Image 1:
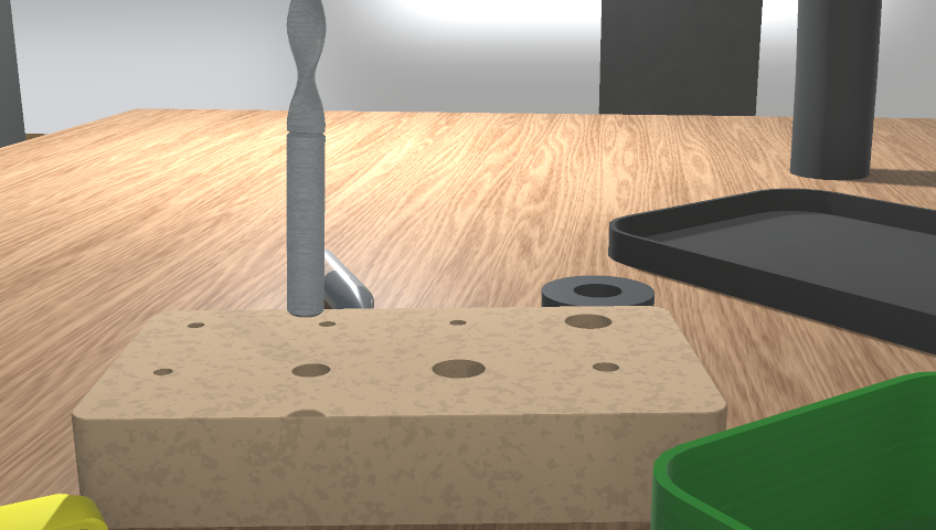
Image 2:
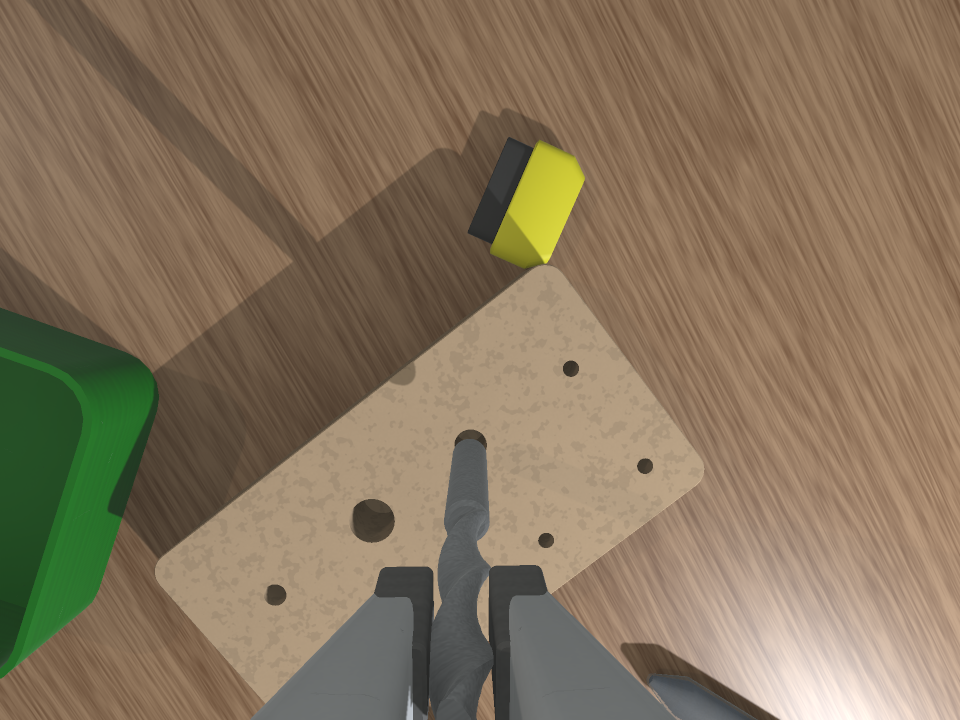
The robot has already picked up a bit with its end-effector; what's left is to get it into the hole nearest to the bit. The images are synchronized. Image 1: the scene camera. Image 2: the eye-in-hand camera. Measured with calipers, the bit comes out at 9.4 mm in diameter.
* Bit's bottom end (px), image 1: (305, 313)
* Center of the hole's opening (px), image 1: (311, 370)
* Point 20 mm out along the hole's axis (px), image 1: (307, 296)
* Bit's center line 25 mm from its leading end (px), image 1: (305, 217)
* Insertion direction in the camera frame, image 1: [0.01, 0.96, 0.26]
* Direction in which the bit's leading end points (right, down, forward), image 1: [-0.04, 0.97, 0.24]
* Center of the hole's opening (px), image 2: (470, 445)
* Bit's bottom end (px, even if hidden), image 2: (469, 454)
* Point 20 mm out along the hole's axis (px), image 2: (471, 463)
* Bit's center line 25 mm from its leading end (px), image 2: (468, 486)
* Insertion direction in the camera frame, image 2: [-0.03, -0.11, 0.99]
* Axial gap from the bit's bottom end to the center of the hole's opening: 16.1 mm
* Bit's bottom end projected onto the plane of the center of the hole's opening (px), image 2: (469, 440)
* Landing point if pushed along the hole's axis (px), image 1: (308, 372)
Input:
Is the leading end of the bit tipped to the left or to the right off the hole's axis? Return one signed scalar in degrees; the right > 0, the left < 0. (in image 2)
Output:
1
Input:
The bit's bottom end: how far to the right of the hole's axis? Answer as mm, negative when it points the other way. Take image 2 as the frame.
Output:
-0.5
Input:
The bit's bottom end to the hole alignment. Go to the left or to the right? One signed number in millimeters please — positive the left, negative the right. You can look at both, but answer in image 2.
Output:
-0.5
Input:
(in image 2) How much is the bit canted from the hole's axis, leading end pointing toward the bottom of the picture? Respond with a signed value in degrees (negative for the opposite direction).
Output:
-3
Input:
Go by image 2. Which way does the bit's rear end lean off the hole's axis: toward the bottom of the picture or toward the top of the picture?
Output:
Down
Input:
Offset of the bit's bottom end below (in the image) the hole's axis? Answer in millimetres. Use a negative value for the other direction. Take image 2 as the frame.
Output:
-1.5
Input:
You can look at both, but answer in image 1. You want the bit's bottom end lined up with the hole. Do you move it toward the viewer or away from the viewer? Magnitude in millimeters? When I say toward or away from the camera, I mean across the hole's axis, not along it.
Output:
1.4 mm away
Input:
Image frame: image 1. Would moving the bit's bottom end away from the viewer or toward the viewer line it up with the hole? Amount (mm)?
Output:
1.4 mm away
